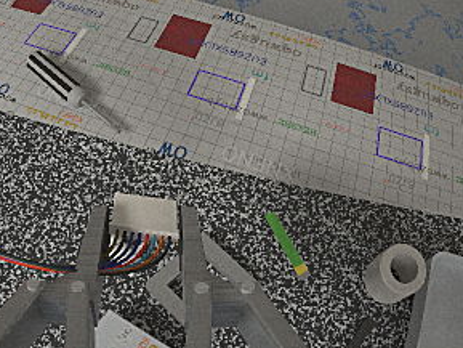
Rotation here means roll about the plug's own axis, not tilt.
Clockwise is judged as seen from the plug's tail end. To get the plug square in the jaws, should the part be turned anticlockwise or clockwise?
Anticlockwise
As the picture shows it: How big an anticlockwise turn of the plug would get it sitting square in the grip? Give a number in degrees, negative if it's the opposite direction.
9
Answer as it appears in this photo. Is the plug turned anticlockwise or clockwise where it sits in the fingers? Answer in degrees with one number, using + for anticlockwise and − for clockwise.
-9
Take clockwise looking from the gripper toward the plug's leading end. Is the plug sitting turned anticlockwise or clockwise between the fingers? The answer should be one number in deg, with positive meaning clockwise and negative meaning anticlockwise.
9
